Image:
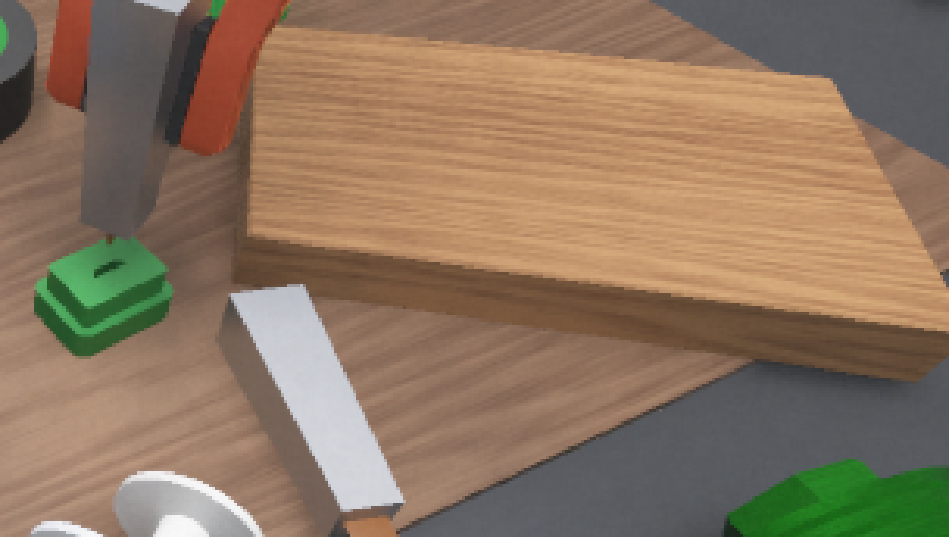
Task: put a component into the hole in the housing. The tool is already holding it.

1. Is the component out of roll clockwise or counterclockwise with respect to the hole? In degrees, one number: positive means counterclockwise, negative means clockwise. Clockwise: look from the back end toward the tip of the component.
25
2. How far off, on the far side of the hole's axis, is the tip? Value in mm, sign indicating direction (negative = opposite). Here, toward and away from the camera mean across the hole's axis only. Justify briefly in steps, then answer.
Tip at (114, 235), hole at (107, 267)
Gap along the axis ≈ 10.9 mm
Pushed straight in, it lands at (106, 276)
Its miss has a component of 9.1 px toward the camera
Scale that way ≈ 3.72 px/mm
Offset = 9.1 / 3.72 = 2.4 mm
Answer: -2.4
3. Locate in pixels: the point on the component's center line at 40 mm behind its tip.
(145, 43)
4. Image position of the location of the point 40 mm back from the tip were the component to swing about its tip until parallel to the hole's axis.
(147, 44)
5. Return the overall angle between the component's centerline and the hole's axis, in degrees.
0°
